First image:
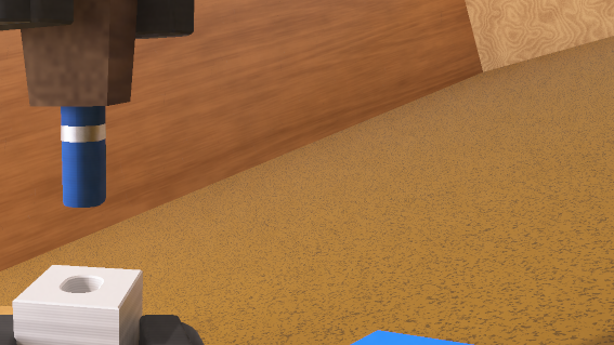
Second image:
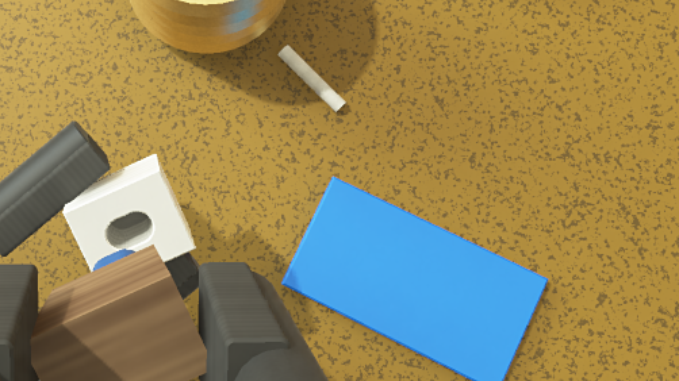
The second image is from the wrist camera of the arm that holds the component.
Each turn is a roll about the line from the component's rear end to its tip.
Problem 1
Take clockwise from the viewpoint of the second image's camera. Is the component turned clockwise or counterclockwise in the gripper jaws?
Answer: Counterclockwise

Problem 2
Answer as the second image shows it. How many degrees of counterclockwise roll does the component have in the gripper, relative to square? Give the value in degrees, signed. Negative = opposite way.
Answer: 25
